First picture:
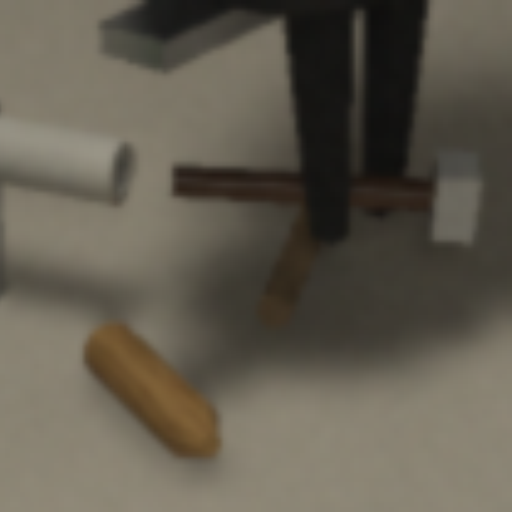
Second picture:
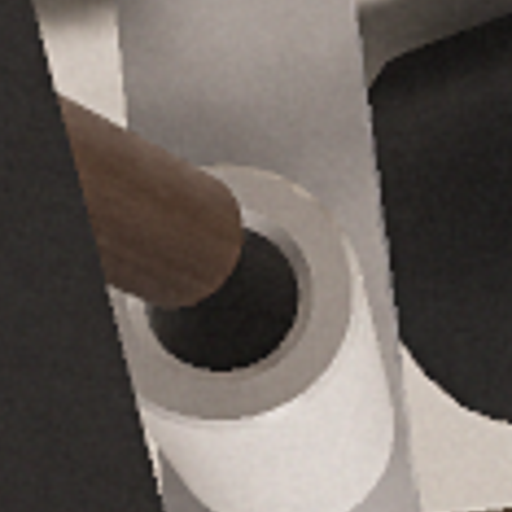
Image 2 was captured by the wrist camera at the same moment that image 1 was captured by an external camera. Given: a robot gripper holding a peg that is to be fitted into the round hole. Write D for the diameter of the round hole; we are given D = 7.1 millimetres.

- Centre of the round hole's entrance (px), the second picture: [218, 293]
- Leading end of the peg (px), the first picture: [171, 181]
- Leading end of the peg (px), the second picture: [177, 238]
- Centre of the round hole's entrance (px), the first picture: [123, 173]
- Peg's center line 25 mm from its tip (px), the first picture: [299, 187]
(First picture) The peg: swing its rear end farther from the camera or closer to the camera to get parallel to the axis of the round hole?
Closer
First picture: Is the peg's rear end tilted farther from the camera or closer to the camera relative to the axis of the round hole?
Farther
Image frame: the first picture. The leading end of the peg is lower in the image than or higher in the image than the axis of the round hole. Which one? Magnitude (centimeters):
0.03 cm higher
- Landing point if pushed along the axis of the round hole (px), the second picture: [205, 295]
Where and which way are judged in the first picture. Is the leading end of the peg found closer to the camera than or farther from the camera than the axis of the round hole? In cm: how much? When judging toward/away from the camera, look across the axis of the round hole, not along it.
0.05 cm farther
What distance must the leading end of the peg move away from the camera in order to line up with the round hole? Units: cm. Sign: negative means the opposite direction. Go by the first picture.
-0.05
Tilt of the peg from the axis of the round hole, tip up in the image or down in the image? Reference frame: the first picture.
Down
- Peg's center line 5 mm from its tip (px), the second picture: [117, 208]
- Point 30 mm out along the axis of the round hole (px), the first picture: [265, 200]
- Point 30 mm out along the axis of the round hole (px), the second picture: [123, 87]
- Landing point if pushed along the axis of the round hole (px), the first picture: [124, 171]
